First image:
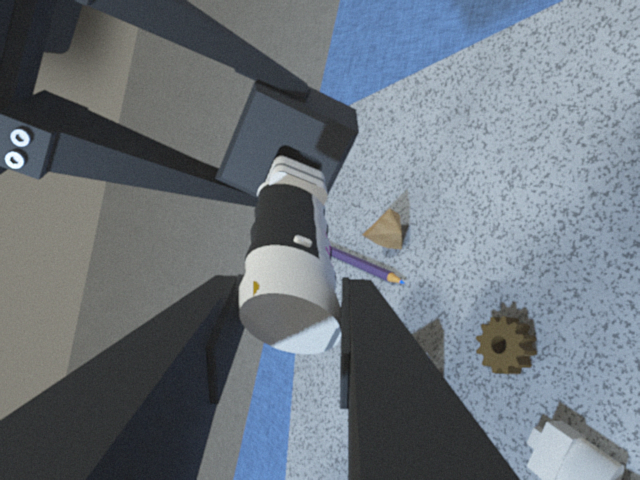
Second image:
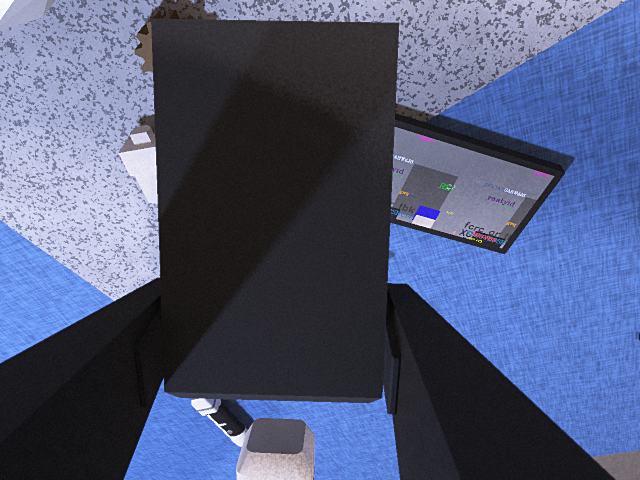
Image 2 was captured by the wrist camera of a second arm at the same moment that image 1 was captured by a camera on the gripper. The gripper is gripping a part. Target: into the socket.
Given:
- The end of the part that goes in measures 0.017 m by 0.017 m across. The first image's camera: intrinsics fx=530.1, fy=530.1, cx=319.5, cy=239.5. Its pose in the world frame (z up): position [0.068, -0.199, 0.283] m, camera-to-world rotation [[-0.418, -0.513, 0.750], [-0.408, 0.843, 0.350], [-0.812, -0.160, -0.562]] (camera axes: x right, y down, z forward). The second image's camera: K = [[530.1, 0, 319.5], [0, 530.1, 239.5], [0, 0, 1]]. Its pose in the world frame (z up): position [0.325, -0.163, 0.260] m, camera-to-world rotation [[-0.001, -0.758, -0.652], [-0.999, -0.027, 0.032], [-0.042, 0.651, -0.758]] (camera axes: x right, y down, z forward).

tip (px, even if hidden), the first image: [292, 183]
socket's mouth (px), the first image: [293, 174]
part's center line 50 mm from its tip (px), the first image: [291, 248]
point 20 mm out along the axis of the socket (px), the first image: [287, 189]
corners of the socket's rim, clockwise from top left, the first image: [281, 142], [325, 163], [305, 204], [262, 184]
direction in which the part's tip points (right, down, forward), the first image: [-0.05, -0.40, 0.91]
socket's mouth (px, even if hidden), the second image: [266, 349]
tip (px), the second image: [277, 435]
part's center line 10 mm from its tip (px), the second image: [277, 471]
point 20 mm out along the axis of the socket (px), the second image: [266, 431]
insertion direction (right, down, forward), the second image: [0.02, -0.98, -0.18]
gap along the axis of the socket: 21 mm
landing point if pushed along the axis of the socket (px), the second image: [277, 349]
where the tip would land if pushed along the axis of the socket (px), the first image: [297, 168]
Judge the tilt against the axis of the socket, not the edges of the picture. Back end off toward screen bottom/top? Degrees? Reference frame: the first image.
Toward screen bottom, 2°
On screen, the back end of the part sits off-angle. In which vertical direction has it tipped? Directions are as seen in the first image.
Down
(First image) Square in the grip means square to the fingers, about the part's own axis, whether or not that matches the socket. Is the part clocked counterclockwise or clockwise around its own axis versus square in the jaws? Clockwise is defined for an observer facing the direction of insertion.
clockwise
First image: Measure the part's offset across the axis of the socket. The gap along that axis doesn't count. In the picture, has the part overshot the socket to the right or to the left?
It has overshot to the right.
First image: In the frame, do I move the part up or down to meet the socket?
down
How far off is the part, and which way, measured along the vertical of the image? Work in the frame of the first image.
2 mm toward the top
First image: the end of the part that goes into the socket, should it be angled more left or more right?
right
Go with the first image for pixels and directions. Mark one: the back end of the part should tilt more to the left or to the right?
left
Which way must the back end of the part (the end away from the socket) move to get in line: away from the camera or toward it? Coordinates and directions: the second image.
Toward it
